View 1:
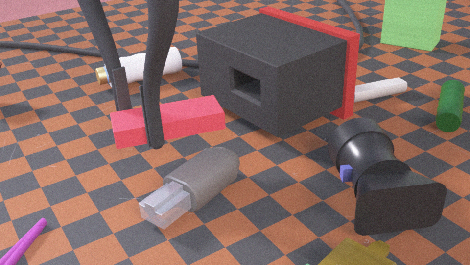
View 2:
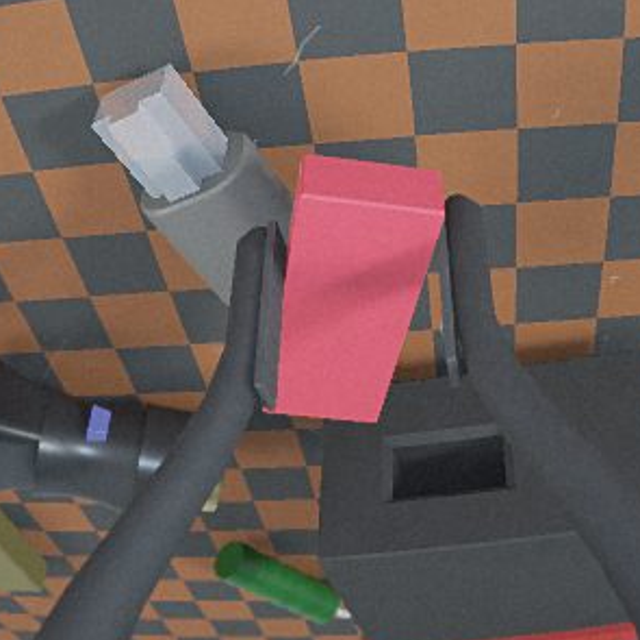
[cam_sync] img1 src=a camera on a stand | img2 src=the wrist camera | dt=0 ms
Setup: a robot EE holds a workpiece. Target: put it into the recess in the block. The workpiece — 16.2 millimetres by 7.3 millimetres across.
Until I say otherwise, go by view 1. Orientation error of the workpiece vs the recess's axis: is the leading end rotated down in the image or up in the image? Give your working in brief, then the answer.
Leading end at [219, 111]
30 mm back along its center line: [145, 124]
If it were straight, that would be at [155, 137]
The difference has a component of 15.9 px up in the image
At about 2.65 px/mm, that's 15.9 / 2.65 = 6.0 mm
Its back end leans asin(6.0 / 30) = 12° that way, so its leading end points down in the image
=> down
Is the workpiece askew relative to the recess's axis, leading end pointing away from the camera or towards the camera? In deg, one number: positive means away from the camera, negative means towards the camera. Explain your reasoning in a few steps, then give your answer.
If it were straight, the workpiece would be seen about 59° from end-on
It's seen about 78° from end-on
Its back end leans 78 - 59 = 19° away from the camera, so its leading end points towards the camera
=> -19
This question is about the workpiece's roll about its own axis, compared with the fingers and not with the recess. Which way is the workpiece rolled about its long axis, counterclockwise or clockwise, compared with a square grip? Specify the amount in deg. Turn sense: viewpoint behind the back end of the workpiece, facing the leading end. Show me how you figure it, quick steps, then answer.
Across its leading end, its midline runs from [219, 103] to [220, 119]
Square in the fingers, that would run from [219, 103] to [220, 119]
So it's rolled about 0°
=> 0°
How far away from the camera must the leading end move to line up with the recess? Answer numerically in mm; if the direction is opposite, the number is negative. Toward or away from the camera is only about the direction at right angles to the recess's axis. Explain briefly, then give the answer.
View 1: leading end at [219, 111], recess at [244, 85]
View 2: leading end at [320, 397], recess at [446, 462]
Let g be the gap along the axis, d the offset away from view 1's camera, and s the offset downward in view 1
s ≈ 6.2 mm
In view 1 it looks 12.9 mm out along the axis: 0.82 g + 0.57 d - 0.01 s = 12.9
In view 2 it looks -15.0 mm across the axis (right is positive): 0.93 d - 0.36 s = -15.0
Solving: g = 25.4 mm, d = -13.7 mm
=> 13.7
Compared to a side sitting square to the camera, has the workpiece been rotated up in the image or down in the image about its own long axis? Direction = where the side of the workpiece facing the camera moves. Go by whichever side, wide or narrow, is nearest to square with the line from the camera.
down
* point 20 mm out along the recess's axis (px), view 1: [208, 99]
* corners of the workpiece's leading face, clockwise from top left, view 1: [214, 94], [224, 112], [225, 128], [215, 110]
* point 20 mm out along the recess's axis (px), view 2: [427, 394]
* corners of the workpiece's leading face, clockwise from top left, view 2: [266, 371], [375, 382], [375, 424], [263, 412]
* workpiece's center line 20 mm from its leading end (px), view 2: [342, 309]
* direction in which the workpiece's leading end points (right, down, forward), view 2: [-0.17, 0.67, 0.72]
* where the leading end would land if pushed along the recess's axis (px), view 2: [358, 482]
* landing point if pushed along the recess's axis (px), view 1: [266, 92]
